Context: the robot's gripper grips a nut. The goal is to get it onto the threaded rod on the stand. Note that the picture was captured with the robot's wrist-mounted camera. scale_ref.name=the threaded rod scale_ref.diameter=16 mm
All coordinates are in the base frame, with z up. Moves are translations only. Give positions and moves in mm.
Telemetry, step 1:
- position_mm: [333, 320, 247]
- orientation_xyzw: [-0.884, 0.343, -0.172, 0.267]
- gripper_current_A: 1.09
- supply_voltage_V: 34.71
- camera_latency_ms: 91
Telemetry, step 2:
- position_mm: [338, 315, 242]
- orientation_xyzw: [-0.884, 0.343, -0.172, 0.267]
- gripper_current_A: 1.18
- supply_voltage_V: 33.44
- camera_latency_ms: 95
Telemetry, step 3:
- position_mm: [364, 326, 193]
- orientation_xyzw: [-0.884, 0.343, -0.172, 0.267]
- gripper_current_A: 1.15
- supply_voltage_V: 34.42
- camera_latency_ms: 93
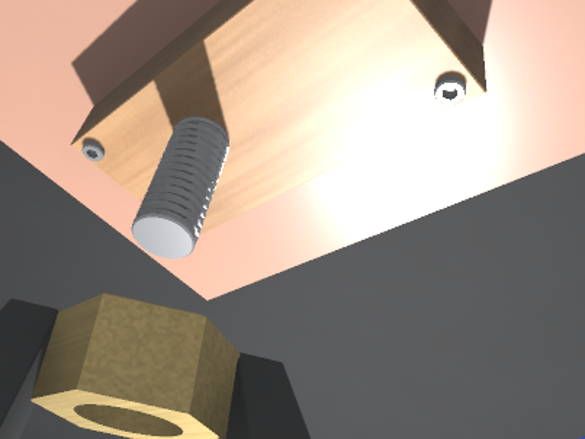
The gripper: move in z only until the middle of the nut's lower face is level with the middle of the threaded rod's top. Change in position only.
[0, 0, -38]
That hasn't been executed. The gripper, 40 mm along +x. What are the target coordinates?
[404, 326, 193]
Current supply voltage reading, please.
34.42 V
